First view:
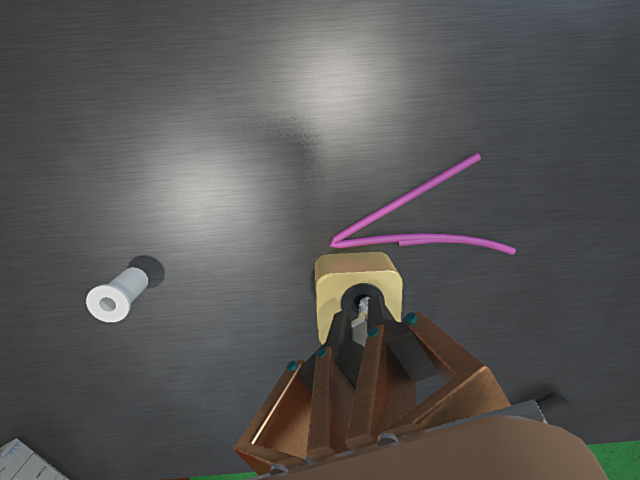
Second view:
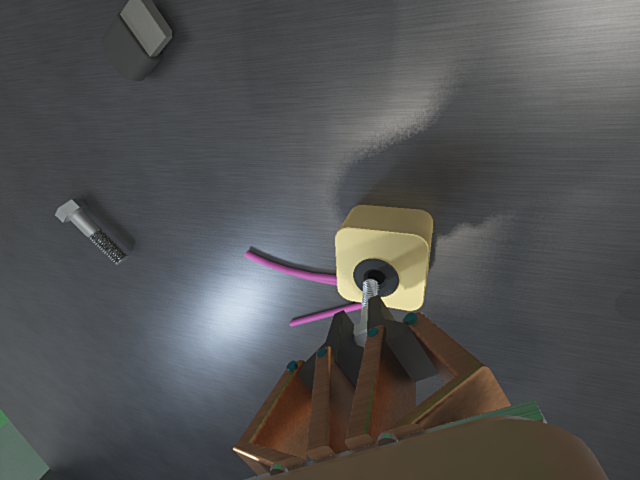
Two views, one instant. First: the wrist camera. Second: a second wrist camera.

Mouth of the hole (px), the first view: (362, 304)
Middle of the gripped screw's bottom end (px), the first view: (367, 304)
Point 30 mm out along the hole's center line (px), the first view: (372, 335)
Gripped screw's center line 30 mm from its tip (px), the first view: (365, 328)
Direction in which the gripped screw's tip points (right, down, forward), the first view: [0.15, -0.19, 0.97]
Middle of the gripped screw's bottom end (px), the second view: (370, 284)
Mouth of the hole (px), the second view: (375, 279)
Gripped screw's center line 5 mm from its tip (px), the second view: (370, 291)
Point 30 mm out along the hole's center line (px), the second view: (361, 316)
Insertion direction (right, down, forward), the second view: [0.34, -0.48, 0.81]
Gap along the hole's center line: 2.9 mm
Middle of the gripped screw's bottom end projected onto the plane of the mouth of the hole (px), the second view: (371, 281)
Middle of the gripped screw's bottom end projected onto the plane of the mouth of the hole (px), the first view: (366, 301)
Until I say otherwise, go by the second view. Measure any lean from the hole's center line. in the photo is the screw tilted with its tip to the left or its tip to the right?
left
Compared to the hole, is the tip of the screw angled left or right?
Left.
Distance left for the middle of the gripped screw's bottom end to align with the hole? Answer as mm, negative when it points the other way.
-1.3
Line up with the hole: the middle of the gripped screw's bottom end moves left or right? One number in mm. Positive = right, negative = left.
+1.3
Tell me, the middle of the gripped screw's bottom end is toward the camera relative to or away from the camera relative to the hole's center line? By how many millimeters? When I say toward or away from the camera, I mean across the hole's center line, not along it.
Away, 1.9 mm
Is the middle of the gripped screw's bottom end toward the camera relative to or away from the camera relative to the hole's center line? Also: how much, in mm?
Away, 1.9 mm
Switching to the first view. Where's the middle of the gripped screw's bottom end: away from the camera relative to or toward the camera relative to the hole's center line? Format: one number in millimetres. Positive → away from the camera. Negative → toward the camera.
-0.9
